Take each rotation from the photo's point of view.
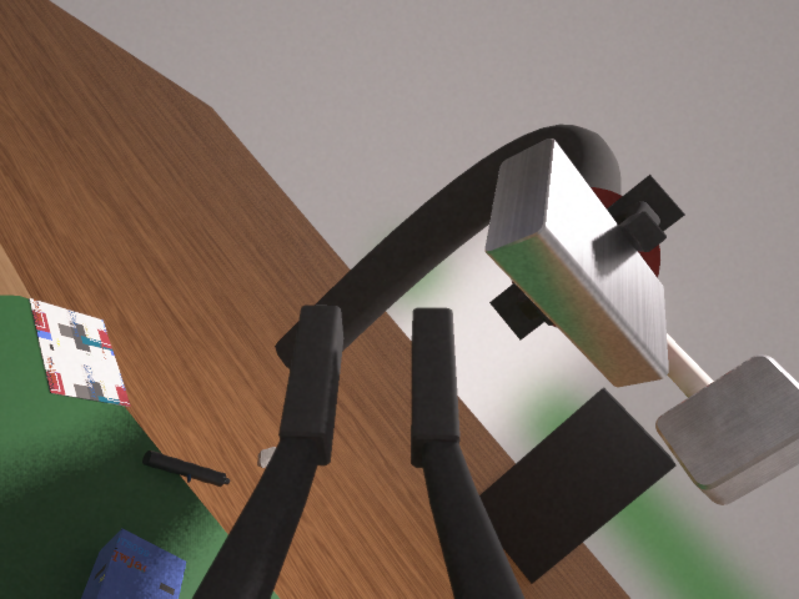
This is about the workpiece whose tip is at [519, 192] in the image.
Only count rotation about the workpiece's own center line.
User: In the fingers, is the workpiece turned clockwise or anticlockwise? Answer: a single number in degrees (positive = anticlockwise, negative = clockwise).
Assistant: -30
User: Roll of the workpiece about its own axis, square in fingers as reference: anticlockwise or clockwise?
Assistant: clockwise
